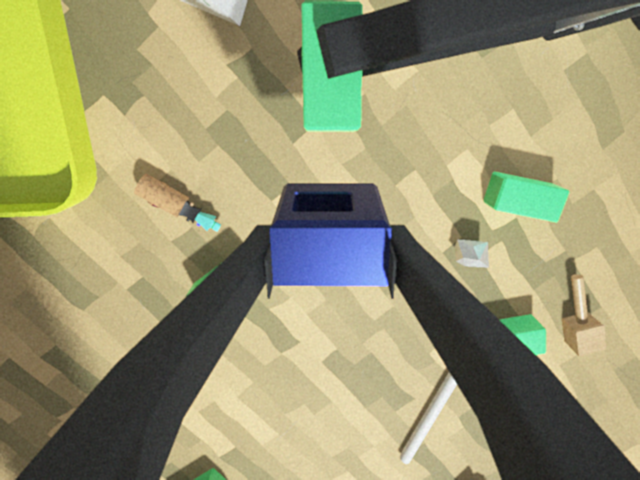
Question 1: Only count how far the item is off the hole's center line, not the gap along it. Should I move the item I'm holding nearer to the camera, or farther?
I should move it nearer.
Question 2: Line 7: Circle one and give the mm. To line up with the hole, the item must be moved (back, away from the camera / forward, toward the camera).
Forward, toward the camera, 2.9 mm
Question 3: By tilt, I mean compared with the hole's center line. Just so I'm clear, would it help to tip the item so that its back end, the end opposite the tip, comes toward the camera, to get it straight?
Yes
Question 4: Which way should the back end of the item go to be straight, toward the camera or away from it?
Toward the camera, by 12°.
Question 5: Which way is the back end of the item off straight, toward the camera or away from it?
Away from the camera, by 12°.
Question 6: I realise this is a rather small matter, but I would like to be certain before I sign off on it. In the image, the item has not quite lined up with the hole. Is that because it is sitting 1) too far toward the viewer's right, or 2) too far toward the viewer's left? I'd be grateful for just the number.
1
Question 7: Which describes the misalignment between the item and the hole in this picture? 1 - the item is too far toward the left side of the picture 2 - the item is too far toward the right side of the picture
2
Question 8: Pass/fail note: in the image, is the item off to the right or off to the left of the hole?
Off to the right
